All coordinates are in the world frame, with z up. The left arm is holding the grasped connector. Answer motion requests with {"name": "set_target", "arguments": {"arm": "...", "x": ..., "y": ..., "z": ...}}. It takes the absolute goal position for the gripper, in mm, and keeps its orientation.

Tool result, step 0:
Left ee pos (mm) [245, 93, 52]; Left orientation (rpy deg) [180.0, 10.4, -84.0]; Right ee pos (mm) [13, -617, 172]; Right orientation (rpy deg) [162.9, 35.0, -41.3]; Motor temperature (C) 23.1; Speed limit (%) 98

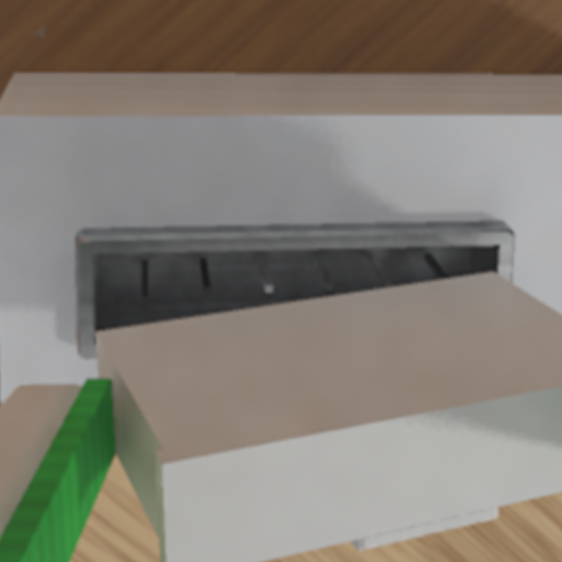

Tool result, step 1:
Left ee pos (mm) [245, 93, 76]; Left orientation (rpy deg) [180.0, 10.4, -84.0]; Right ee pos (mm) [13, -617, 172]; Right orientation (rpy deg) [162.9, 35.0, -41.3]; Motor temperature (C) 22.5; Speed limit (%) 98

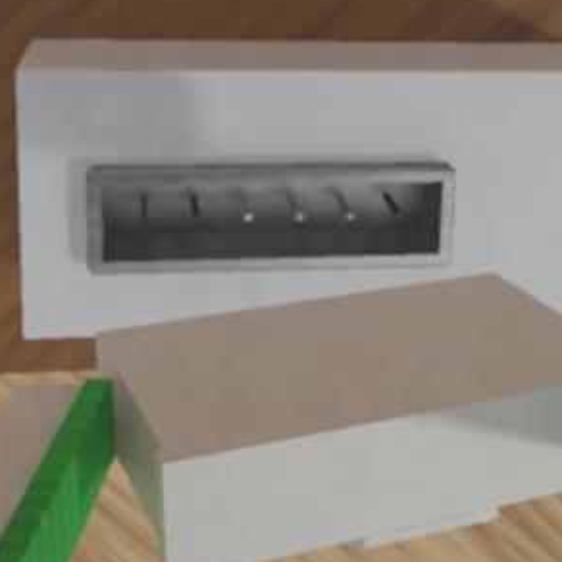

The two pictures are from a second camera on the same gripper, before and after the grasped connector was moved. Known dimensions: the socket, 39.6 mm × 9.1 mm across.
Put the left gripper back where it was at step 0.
{"name": "set_target", "arguments": {"arm": "left", "x": 245, "y": 93, "z": 52}}
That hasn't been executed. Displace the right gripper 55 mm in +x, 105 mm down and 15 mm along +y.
{"name": "set_target", "arguments": {"arm": "right", "x": 68, "y": -602, "z": 67}}
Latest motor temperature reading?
22.5 C
